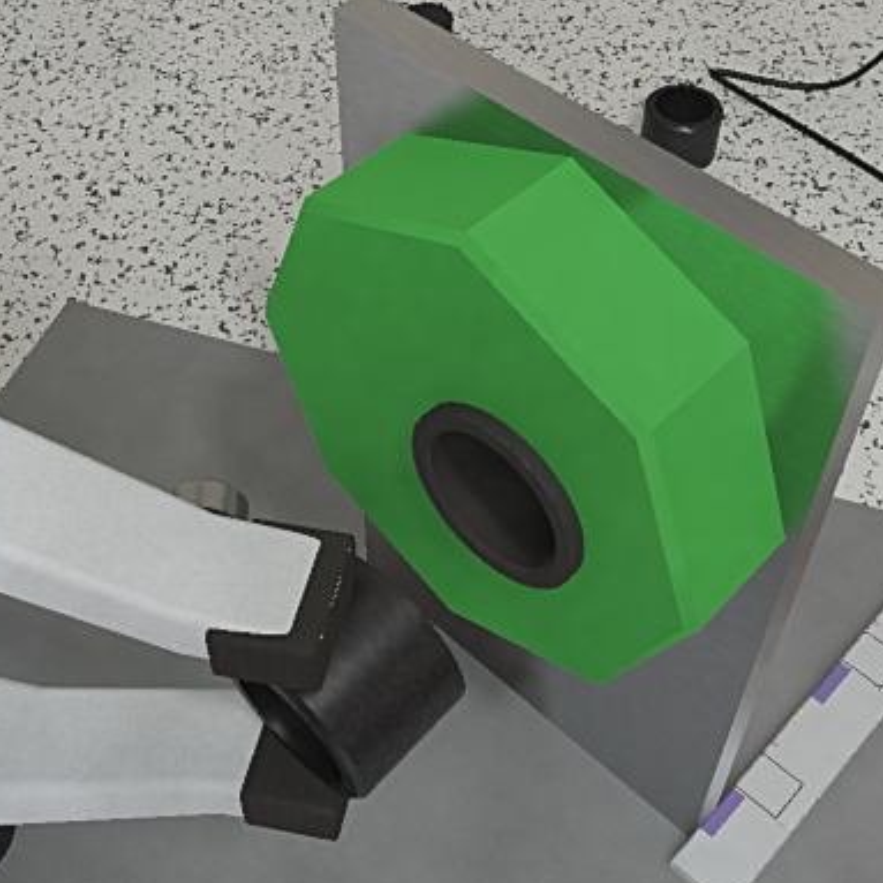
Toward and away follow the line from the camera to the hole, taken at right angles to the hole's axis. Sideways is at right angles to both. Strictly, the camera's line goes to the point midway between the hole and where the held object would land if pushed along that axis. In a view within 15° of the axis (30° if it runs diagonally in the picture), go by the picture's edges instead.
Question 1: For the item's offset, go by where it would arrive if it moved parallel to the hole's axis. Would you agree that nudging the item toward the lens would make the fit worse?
Yes

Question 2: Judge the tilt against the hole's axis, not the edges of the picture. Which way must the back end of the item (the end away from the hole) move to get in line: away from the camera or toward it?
Toward it

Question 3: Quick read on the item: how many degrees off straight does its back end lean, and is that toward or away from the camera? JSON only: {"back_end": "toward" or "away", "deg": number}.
{"back_end": "away", "deg": 5}

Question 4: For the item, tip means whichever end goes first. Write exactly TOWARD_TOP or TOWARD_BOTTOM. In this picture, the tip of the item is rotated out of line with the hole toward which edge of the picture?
TOWARD_TOP

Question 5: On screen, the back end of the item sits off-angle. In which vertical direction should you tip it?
Up
